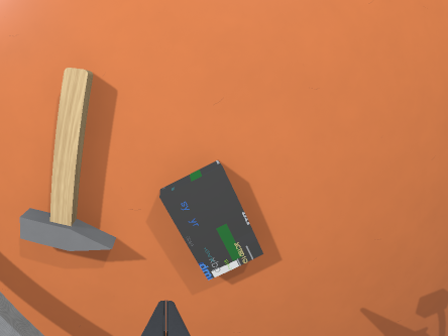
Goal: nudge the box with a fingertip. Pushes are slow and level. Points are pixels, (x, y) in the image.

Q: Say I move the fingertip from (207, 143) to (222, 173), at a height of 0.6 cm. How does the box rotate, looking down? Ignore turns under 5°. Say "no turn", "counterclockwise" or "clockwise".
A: clockwise
